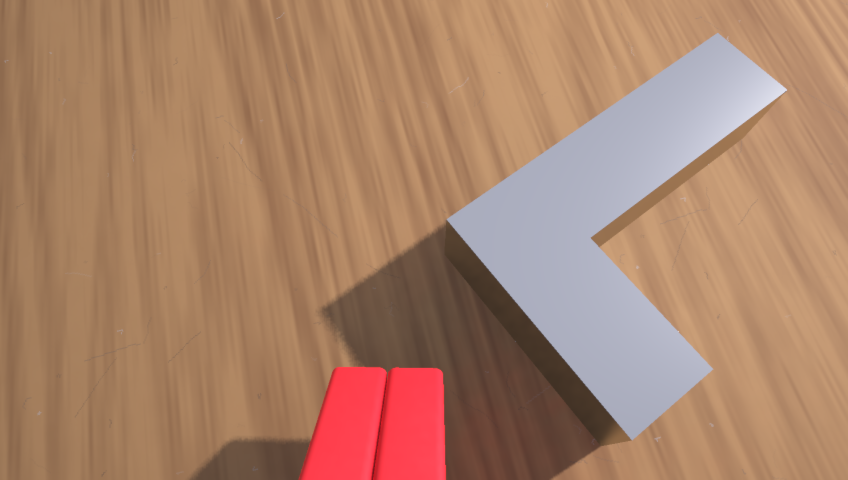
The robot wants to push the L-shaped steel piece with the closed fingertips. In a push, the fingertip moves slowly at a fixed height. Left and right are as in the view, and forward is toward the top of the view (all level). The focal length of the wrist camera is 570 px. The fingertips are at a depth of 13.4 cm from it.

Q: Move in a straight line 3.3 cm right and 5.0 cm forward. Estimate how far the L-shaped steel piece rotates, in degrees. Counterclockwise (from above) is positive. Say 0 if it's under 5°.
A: -16

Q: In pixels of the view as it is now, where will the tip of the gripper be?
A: (516, 216)

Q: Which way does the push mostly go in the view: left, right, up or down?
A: up

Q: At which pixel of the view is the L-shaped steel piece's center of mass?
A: (607, 218)
